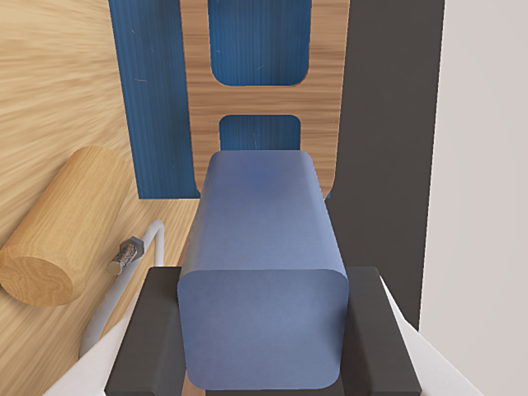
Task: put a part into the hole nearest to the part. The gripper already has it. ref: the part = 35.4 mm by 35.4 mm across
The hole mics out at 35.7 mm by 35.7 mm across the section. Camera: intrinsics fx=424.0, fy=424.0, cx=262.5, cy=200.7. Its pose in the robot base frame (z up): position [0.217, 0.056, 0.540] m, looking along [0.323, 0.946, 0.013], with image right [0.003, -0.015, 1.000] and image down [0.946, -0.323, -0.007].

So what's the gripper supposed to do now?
It's lined up and straight, so push it straight in.
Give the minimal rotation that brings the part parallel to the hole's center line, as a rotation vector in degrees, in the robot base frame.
[0, 0, 0]
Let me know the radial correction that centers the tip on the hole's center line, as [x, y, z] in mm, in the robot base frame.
[-0.1, 0.0, 0.0]
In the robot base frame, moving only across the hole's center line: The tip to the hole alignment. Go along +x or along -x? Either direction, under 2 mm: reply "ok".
ok
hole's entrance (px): [259, 153]
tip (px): [260, 196]
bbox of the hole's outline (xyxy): [217, 114, 301, 190]
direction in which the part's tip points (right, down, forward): [-0.01, -0.47, 0.88]
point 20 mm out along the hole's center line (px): [260, 172]
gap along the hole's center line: 41.5 mm
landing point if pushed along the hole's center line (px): [259, 154]
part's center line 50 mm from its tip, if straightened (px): [262, 286]
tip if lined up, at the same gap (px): [260, 196]
